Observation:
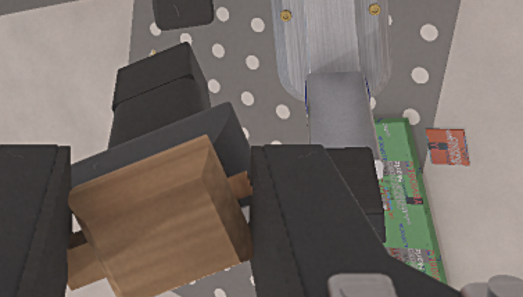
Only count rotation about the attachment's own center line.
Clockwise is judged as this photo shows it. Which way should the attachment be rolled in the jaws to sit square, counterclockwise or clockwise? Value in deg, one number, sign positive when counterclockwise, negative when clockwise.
-23.6
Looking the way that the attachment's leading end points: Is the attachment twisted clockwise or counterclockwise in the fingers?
counterclockwise
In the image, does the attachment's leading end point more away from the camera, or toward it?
away
